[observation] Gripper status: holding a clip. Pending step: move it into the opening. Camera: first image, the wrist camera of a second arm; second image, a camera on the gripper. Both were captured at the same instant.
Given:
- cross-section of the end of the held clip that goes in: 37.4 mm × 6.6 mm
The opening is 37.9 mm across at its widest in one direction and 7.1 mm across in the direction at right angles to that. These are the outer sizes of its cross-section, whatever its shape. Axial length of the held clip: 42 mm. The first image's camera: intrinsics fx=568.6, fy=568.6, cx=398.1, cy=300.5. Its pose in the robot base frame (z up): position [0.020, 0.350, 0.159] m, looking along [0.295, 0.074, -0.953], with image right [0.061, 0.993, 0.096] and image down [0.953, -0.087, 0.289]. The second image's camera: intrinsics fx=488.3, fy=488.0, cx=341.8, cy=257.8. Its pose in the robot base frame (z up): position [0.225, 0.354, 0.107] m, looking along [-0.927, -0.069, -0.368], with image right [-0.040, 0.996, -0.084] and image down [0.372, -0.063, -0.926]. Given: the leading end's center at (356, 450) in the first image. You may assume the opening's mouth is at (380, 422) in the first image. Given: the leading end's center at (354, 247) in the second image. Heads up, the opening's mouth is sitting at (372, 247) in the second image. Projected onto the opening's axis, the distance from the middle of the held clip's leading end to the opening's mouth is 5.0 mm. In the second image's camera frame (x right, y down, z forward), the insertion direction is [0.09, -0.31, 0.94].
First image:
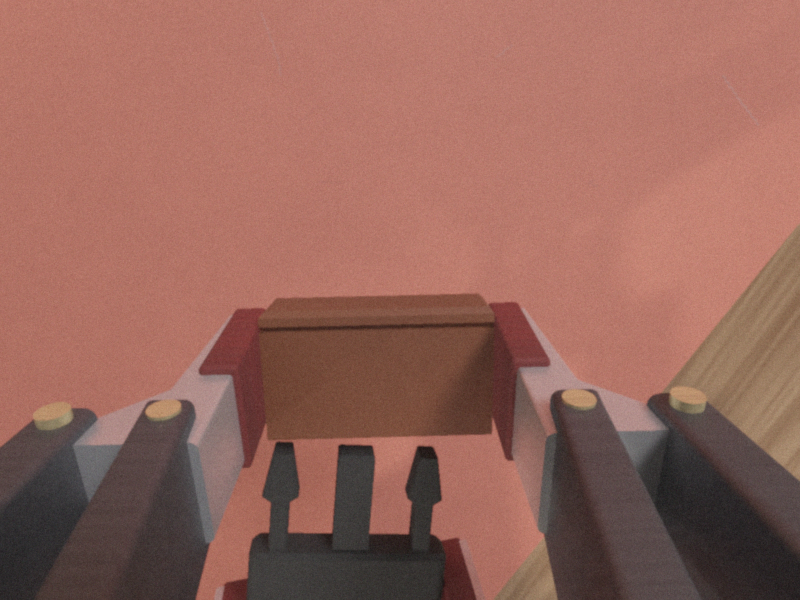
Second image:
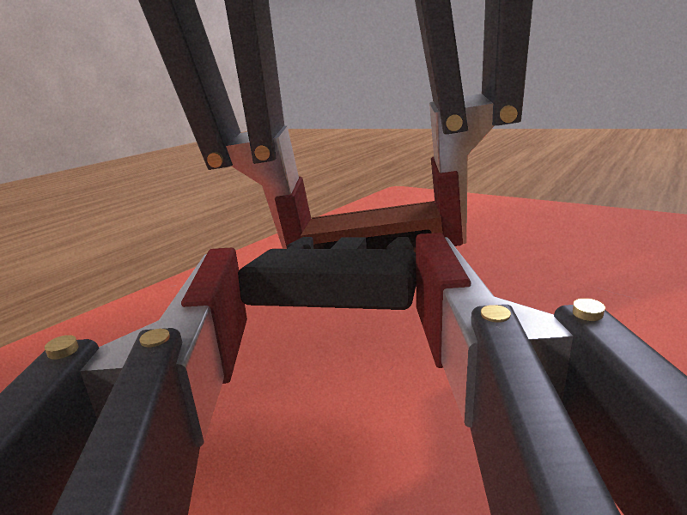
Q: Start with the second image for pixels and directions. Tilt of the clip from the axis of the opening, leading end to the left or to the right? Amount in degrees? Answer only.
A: 7 degrees right

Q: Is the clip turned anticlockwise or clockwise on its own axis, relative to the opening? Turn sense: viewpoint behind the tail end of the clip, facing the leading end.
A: Clockwise

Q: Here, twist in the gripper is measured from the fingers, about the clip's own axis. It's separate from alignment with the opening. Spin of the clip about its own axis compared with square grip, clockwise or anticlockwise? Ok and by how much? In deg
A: 1 degree clockwise

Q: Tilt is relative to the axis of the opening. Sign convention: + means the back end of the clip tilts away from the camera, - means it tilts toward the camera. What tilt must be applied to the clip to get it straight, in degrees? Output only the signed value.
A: +2

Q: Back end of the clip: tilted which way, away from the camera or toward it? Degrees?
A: Toward the camera, 2°

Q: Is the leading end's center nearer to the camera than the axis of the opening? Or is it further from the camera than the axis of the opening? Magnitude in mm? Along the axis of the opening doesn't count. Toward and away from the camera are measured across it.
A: 0.6 mm nearer
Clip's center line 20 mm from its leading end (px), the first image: (349, 538)
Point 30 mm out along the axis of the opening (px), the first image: (384, 547)
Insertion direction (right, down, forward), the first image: [-0.02, -0.97, -0.23]
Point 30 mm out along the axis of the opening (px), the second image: (368, 281)
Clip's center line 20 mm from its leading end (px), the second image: (340, 264)
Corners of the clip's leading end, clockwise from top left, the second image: (301, 236), (409, 236), (409, 257), (302, 257)
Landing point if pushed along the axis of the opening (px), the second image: (355, 242)
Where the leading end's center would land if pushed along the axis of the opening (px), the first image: (355, 427)

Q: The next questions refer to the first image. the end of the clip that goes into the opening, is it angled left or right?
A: right

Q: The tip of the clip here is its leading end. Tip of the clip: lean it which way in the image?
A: Left
